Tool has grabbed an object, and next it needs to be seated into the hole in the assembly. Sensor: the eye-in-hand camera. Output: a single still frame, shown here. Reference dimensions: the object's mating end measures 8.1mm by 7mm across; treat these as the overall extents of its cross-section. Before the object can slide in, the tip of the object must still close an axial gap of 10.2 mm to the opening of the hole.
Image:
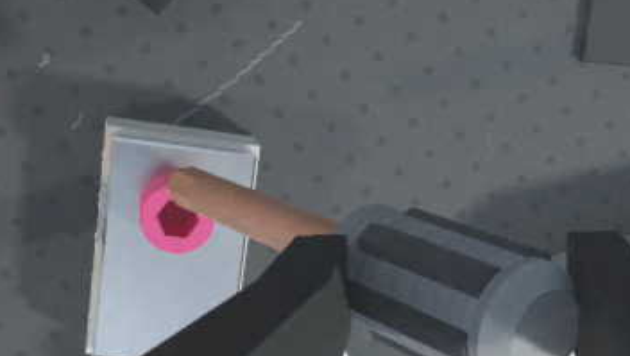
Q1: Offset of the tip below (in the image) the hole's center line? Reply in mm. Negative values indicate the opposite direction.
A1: -9
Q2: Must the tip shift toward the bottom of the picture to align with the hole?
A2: Yes
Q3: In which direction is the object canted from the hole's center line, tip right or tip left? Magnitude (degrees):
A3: Left, 24 degrees
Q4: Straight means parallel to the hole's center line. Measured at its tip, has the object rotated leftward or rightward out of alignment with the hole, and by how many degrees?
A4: Leftward, 24°
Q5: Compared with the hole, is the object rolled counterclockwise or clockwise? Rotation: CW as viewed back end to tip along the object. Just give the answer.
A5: Counterclockwise
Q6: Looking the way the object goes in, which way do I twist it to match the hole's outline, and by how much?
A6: Clockwise, 12°
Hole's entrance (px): (177,219)
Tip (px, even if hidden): (183,185)
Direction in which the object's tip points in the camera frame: [-0.65, -0.29, 0.70]
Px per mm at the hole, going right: 5.0
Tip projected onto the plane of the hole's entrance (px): (180,174)
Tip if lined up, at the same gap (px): (180,231)
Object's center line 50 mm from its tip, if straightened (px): (204,256)
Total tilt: 24 degrees
